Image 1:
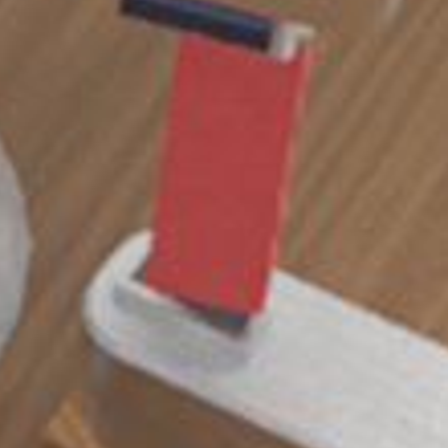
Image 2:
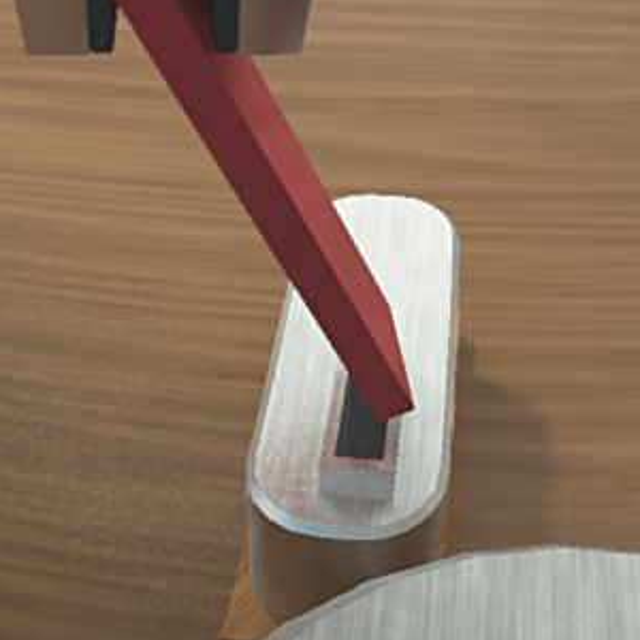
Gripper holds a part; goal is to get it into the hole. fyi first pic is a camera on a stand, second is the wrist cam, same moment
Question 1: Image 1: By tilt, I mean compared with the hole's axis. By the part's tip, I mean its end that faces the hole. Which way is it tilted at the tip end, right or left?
left
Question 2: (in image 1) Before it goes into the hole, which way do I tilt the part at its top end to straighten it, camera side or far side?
Camera side
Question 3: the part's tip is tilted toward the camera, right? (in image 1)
yes
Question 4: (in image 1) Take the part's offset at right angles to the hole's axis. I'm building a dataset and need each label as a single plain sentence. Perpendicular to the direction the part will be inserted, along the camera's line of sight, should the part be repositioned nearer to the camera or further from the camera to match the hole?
It should be repositioned further from the camera.
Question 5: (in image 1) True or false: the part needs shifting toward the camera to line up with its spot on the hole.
False
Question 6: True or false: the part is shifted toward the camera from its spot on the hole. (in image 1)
True
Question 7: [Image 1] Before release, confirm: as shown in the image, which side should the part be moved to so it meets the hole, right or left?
Left
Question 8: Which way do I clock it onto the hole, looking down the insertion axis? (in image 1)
Clockwise
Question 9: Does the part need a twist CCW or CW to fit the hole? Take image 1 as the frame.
It needs a 14.2° twist CW.
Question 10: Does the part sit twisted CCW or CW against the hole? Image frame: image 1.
It sits twisted 14.2° CCW.
